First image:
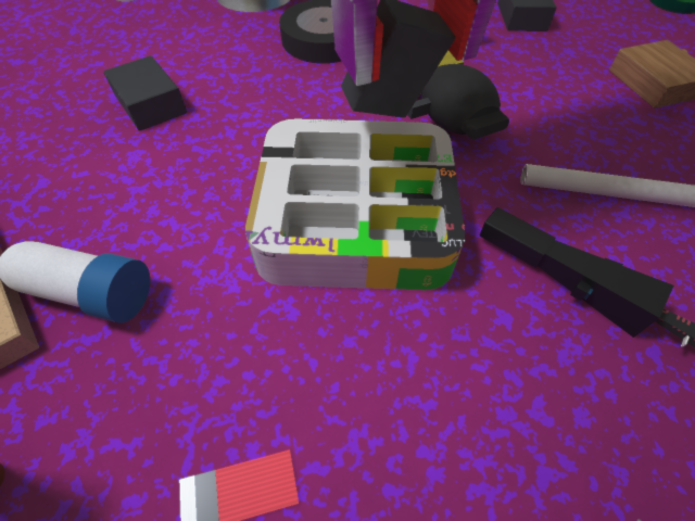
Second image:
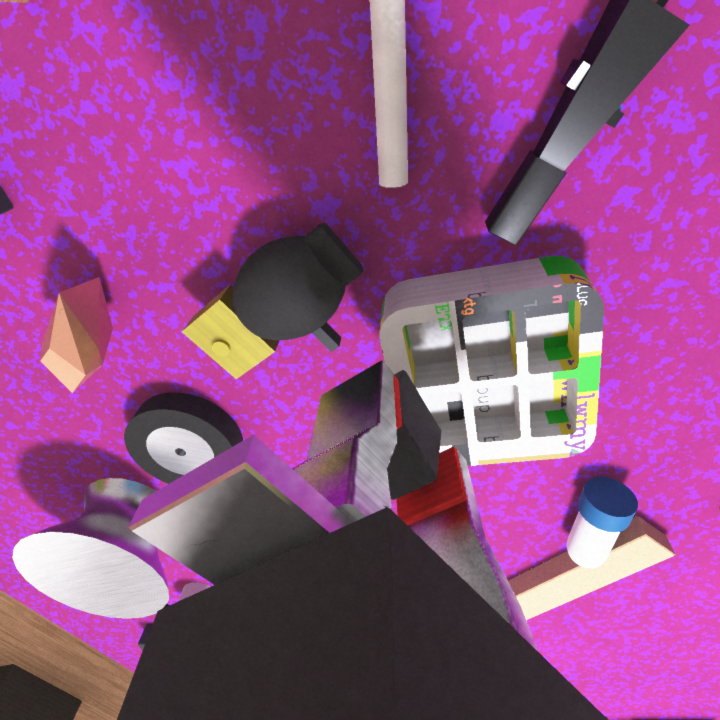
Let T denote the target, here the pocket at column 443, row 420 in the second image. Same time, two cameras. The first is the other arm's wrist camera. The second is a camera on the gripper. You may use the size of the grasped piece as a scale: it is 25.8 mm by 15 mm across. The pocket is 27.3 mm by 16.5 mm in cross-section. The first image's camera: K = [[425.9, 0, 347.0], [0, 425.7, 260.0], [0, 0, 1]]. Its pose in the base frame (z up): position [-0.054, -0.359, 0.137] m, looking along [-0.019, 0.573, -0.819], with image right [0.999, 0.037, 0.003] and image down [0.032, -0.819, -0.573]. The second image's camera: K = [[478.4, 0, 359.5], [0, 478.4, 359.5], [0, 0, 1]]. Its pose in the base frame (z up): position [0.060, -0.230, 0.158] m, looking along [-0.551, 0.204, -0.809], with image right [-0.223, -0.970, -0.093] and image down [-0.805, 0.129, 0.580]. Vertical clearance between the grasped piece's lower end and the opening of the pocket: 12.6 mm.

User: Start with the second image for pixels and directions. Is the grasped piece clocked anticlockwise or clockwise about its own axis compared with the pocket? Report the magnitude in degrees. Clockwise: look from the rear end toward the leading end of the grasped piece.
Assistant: Anticlockwise, 22°
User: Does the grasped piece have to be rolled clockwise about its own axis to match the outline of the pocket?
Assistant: Yes
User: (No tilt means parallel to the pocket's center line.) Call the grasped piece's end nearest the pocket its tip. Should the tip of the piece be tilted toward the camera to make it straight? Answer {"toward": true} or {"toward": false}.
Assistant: {"toward": true}
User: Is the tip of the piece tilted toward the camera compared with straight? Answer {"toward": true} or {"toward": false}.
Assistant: {"toward": false}
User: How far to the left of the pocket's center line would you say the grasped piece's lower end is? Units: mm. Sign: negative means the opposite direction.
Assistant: +13.6
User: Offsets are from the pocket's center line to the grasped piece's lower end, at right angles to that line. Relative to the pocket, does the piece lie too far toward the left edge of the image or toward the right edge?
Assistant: It lies too far toward the left edge.
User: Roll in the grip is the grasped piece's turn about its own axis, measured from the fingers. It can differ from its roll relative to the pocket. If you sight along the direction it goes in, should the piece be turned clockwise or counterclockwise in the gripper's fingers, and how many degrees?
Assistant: Counterclockwise, 3 degrees
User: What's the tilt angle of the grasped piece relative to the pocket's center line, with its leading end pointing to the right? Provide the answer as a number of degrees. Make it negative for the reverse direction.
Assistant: +4
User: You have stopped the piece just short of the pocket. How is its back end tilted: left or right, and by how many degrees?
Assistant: Left, 4°
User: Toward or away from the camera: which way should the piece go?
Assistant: Away from the camera
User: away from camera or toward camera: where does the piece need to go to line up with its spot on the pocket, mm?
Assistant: away from camera, 16.4 mm
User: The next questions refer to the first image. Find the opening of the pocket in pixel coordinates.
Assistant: (327, 145)
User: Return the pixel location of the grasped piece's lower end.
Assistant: (373, 102)
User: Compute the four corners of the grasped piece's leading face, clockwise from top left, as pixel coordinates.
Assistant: (340, 86), (392, 94), (404, 118), (352, 111)
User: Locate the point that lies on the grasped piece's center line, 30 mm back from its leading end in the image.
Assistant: (411, 32)
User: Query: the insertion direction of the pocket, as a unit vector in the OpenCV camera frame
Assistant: [0.00, 0.57, 0.82]
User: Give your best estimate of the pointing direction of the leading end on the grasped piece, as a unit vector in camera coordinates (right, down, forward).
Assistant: [-0.40, 0.54, 0.74]
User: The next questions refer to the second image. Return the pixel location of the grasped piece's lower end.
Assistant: (404, 410)
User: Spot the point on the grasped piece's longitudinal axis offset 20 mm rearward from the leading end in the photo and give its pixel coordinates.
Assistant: (397, 431)
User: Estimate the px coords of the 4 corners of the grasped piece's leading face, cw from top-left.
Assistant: (369, 389), (404, 370), (441, 431), (405, 449)
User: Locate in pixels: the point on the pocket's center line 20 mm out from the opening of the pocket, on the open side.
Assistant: (445, 459)
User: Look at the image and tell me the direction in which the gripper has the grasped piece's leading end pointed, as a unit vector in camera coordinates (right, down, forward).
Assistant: [0.20, -0.22, 0.96]
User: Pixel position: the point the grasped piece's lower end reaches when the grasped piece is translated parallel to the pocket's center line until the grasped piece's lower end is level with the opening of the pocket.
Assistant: (405, 387)
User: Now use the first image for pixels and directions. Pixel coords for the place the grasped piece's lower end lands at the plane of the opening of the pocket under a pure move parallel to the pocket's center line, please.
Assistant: (371, 128)
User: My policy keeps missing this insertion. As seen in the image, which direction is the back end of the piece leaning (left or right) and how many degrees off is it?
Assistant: Right, 23 degrees
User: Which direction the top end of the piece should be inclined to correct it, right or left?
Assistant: It should be inclined to the left.
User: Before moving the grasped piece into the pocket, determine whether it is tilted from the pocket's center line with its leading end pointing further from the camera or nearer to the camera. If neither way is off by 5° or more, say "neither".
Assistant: neither
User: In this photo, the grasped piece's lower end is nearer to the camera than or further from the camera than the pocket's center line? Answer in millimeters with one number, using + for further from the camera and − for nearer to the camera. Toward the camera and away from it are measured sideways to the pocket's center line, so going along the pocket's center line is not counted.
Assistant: +10.9
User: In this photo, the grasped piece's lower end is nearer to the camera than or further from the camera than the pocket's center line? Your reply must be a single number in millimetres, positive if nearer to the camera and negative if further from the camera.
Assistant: -10.9
